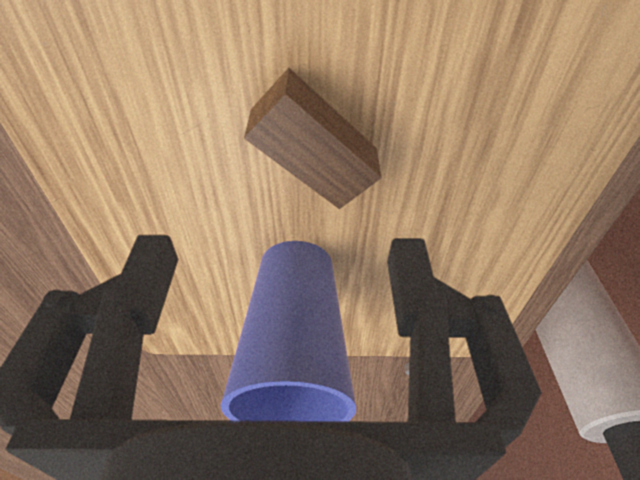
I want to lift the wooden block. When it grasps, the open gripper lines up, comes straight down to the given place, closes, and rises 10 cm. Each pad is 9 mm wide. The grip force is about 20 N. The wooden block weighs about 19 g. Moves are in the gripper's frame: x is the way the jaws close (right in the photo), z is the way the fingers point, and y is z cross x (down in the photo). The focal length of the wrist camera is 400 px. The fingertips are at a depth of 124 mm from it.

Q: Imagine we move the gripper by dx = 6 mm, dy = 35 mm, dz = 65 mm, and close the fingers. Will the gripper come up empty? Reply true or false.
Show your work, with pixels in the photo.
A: Open fingertips: [239, 197] and [375, 199]
Their height above the table: 11 mm
Way in: clear.
The fingers overlap it by 12 mm from their tips.
They only catch its edge, so the first finger pushes it aside.
Answer: true

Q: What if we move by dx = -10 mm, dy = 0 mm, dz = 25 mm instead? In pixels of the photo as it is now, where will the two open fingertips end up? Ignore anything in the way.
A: [163, 195] and [351, 197]

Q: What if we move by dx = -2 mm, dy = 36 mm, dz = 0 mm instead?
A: [192, 312] and [369, 314]

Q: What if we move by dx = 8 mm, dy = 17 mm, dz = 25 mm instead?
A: [222, 229] and [394, 232]

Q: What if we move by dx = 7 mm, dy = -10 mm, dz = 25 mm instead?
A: [207, 172] and [405, 175]

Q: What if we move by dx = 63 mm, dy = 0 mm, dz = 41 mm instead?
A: [369, 170] and [541, 172]

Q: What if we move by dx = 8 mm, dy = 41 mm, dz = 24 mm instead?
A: [232, 271] and [387, 273]

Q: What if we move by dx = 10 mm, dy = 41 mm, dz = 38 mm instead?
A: [240, 247] and [387, 249]
